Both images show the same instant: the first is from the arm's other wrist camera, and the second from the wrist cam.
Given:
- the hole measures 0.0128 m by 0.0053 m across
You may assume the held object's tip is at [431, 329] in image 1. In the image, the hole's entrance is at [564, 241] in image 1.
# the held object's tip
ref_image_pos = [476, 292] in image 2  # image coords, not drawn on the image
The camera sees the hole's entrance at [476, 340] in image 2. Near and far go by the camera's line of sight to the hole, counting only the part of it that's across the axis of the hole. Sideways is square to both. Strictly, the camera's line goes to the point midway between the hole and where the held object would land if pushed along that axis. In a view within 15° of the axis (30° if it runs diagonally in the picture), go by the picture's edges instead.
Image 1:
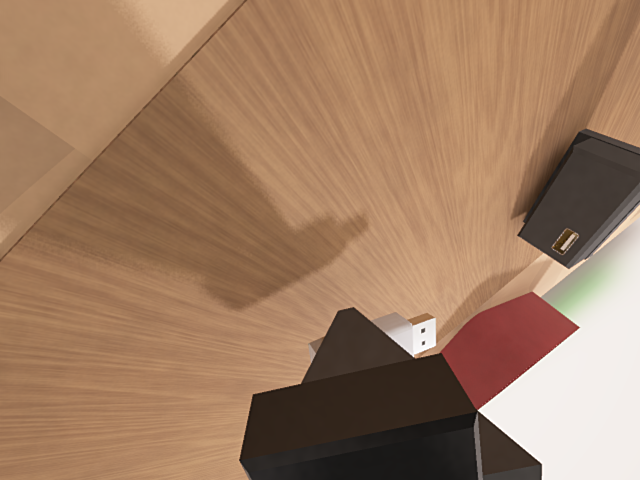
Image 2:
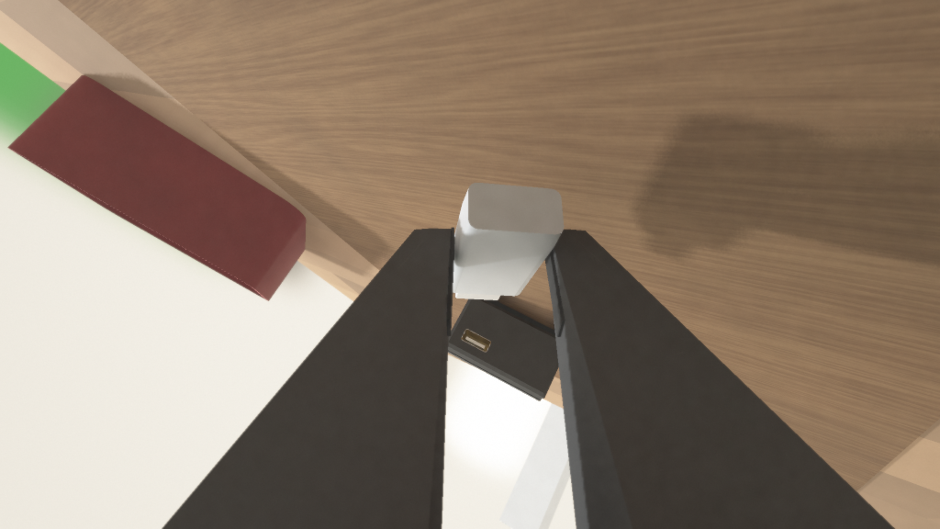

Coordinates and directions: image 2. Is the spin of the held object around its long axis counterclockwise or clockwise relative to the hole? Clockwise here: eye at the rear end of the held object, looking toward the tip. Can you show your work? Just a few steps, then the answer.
Across its tip, its midline runs from [455, 290] to [497, 293]
Matched to the hole, that would run from [458, 281] to [495, 302]
So it's rolled about 28° counterclockwise
Answer: counterclockwise

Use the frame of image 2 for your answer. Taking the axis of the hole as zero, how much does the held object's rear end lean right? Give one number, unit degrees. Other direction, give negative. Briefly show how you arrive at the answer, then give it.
Tip at [476, 292]
30 mm back along its center line: [498, 245]
If it were straight, that would be at [478, 253]
The difference has a component of 19.8 px right
At about 4.55 px/mm, that's 19.8 / 4.55 = 4.4 mm
Its rear end leans asin(4.4 / 30) = 8° that way, so its tip points left
Answer: +8

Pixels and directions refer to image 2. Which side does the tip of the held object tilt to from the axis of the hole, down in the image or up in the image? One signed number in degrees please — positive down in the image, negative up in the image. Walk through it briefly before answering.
Tip at [476, 292]
30 mm back along its center line: [498, 245]
If it were straight, that would be at [478, 253]
The difference has a component of 8.5 px up in the image
At about 4.24 px/mm, that's 8.5 / 4.24 = 2.0 mm
Its rear end leans asin(2.0 / 30) = 4° that way, so its tip points down in the image
Answer: +4

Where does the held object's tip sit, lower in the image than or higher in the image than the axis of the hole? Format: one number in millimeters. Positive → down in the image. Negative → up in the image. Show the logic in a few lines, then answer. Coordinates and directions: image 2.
Tip at [476, 292], hole at [476, 340]
Gap along the axis ≈ 85.5 mm
Pushed straight in, it lands at [474, 343]
Its miss has a component of 3.4 px down in the image
Scale that way ≈ 2.17 px/mm
Offset = 3.4 / 2.17 = 1.6 mm
Answer: +1.6
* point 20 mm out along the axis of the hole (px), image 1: [537, 258]
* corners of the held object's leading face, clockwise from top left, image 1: [427, 312], [436, 317], [435, 345], [427, 339]
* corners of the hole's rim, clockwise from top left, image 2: [466, 329], [491, 341], [485, 352], [461, 339]
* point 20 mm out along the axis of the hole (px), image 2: [476, 332]
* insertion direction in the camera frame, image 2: [0.00, 0.34, 0.94]
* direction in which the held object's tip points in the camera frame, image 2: [-0.14, 0.40, 0.91]
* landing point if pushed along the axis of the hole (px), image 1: [568, 244]

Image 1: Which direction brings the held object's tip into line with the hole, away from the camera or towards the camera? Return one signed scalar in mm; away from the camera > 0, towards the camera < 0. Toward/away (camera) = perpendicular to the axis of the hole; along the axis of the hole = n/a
+0.4
